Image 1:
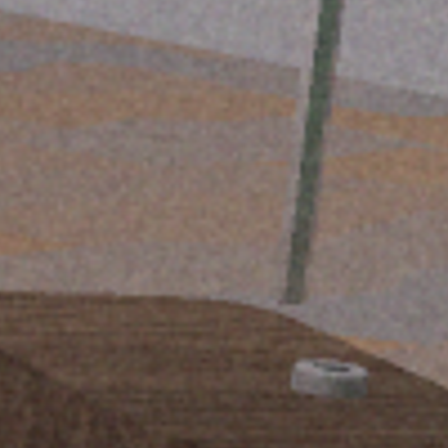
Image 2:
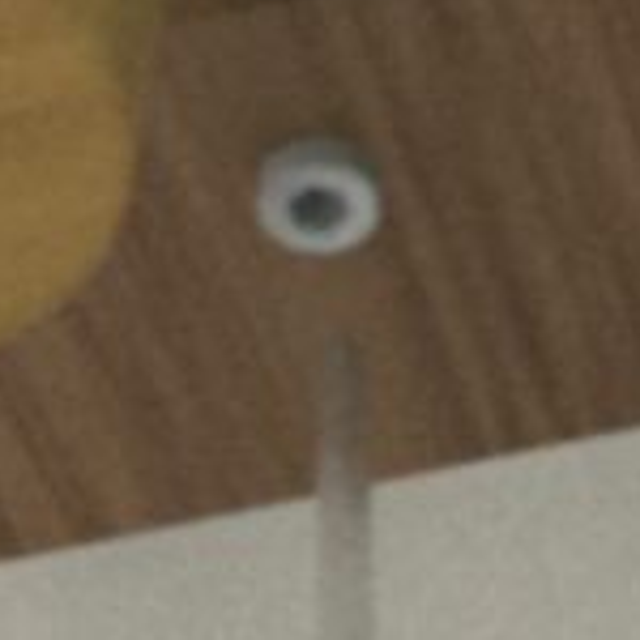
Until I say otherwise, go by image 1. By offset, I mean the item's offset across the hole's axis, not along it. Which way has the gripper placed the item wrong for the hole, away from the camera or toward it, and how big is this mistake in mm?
Toward the camera, 2.9 mm.

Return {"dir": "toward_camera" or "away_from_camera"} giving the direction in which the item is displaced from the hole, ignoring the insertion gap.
{"dir": "toward_camera"}

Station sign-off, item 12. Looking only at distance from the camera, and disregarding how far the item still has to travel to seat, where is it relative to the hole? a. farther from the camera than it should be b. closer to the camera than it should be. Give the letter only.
b

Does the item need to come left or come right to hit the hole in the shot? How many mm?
Right, 5.9 mm

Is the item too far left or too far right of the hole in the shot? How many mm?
Left, 5.9 mm
